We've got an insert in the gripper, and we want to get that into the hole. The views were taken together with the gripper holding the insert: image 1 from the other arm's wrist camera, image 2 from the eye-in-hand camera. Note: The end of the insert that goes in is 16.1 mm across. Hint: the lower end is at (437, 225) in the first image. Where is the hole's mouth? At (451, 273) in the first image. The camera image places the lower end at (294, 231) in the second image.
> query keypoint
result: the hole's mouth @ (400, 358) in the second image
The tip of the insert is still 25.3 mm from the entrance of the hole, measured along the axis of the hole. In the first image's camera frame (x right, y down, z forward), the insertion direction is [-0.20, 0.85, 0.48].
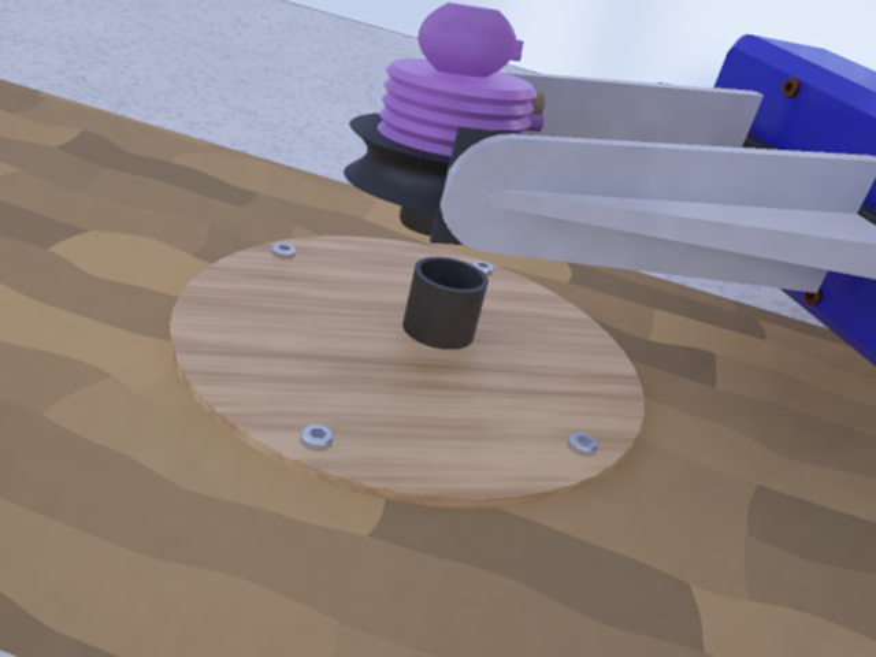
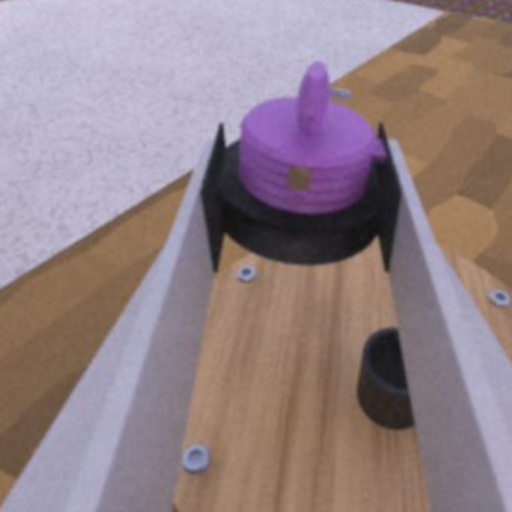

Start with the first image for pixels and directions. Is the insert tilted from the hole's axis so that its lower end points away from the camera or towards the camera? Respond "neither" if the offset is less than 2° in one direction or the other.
towards

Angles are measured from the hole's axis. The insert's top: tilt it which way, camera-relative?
Toward the camera.

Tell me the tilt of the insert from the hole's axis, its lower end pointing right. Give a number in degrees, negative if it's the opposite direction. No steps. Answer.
+3

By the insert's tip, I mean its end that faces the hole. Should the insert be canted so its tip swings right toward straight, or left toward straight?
Left

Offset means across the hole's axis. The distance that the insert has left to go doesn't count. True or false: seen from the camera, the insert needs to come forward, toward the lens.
False

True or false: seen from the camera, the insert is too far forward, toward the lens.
True
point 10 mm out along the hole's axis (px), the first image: (460, 238)
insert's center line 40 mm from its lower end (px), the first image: (470, 24)
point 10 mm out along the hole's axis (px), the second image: (406, 334)
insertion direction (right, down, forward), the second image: [-0.02, 0.81, 0.59]
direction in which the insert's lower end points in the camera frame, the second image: [-0.11, 0.81, 0.57]
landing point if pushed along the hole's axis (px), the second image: (293, 297)
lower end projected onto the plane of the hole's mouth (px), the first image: (413, 329)

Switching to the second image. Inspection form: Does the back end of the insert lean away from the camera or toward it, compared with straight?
The back end leans 2° away from the camera.

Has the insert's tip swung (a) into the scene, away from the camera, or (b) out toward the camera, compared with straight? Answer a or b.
b
